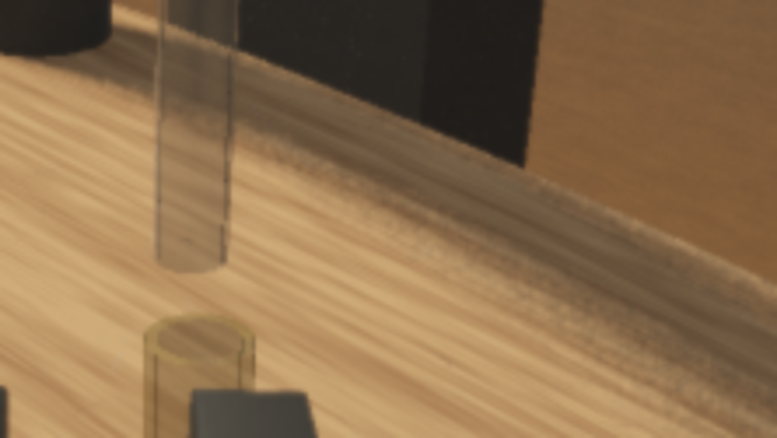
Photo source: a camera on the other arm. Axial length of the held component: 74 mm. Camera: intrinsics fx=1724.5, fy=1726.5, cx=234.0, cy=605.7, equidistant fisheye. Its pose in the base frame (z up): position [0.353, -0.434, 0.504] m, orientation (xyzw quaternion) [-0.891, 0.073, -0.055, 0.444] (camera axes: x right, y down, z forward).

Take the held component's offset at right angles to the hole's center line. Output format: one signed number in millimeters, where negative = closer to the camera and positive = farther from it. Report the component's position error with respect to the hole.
1.9

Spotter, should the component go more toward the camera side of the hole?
Yes

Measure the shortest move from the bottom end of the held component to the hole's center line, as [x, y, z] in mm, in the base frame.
[1.0, -2.1, 0.0]

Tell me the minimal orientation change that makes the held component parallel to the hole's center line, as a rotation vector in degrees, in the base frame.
[0, 0, 0]

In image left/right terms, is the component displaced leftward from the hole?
Yes

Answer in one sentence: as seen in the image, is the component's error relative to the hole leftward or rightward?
Its error is leftward.

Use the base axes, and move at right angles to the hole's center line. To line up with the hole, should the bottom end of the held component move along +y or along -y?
-y

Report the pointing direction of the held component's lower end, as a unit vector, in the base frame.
[-0.01, 0.00, -1.00]
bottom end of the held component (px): (190, 257)
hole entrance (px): (199, 339)
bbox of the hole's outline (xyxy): [156, 319, 242, 359]
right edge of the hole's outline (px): (242, 340)
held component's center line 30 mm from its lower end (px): (197, 20)
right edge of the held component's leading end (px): (227, 258)
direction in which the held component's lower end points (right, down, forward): [-0.04, 0.80, 0.60]
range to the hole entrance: 21.2 cm
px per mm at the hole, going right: 8.2
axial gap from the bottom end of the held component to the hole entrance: 10.1 mm
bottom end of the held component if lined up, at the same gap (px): (201, 264)
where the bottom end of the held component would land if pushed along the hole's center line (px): (188, 331)
